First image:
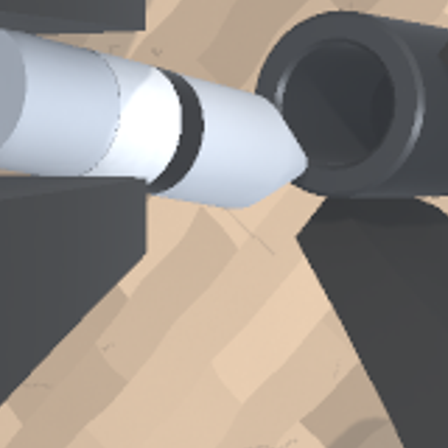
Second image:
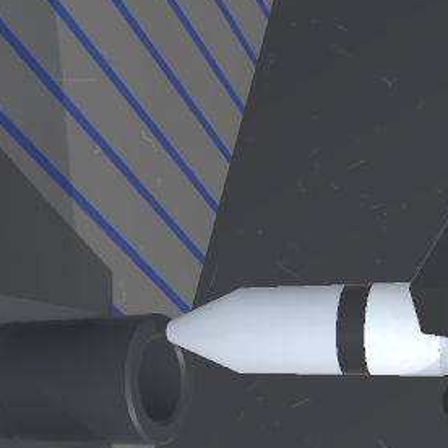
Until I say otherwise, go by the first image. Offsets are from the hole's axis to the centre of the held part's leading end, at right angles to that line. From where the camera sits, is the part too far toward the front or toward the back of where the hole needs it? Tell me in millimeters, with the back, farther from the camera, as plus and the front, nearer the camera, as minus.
+2 mm

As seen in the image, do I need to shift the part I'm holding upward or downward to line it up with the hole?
upward

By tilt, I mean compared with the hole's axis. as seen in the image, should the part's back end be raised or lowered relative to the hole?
it should be lowered.

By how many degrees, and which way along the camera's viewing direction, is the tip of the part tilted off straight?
5.6° toward the camera

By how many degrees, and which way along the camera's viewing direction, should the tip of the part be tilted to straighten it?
5.6° away from the camera
